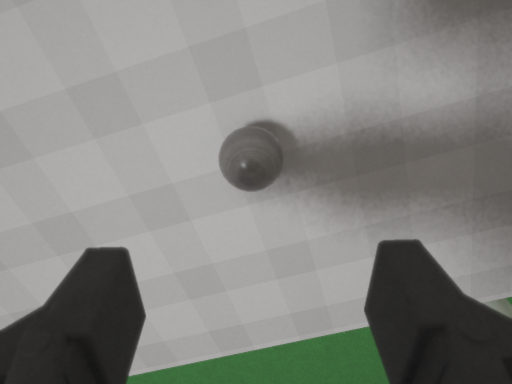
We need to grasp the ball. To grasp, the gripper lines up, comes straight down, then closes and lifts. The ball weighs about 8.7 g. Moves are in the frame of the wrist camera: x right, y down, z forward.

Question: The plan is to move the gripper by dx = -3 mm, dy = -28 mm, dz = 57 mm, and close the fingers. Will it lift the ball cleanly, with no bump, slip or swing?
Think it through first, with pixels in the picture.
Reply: Open fingertips: [177, 180] and [317, 177]
Their height above the table: 33 mm
Way in: clear.
Between the pads: nothing. They close 3 mm short of it.
Answer: No.
